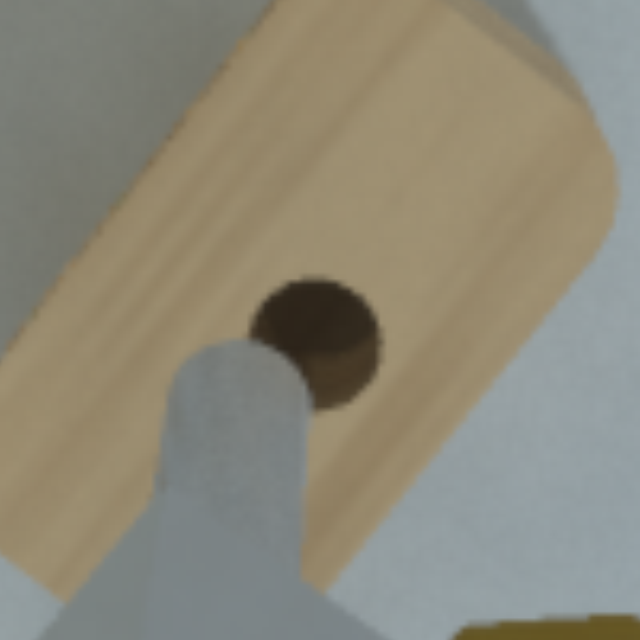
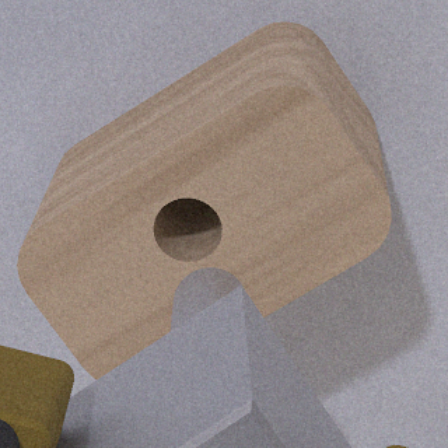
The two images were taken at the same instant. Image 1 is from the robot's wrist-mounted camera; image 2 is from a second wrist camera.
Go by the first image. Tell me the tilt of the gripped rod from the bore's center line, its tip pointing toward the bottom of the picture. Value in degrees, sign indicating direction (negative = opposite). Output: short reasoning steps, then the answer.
Tip at (239, 401)
30 mm back along its center line: (216, 615)
If it were straight, that would be at (210, 508)
The difference has a component of 110.0 px toward the bottom of the picture
At about 17.98 px/mm, that's 110.0 / 17.98 = 6.1 mm
Its tail end leans asin(6.1 / 30) = 12° that way, so its tip points toward the top of the picture
Answer: -12
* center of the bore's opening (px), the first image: (314, 345)
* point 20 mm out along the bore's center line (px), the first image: (305, 402)
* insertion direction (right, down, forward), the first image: [0.04, -0.16, 0.99]
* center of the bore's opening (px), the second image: (187, 230)
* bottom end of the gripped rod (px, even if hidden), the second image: (210, 302)
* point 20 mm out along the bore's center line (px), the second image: (175, 298)
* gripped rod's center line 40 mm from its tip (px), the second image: (211, 422)
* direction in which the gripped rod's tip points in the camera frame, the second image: [-0.01, -0.07, 1.00]
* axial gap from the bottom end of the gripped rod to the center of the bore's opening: 18.6 mm
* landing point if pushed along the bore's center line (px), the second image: (218, 238)
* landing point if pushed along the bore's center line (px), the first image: (253, 348)
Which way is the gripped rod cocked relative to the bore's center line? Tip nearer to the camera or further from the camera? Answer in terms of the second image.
further
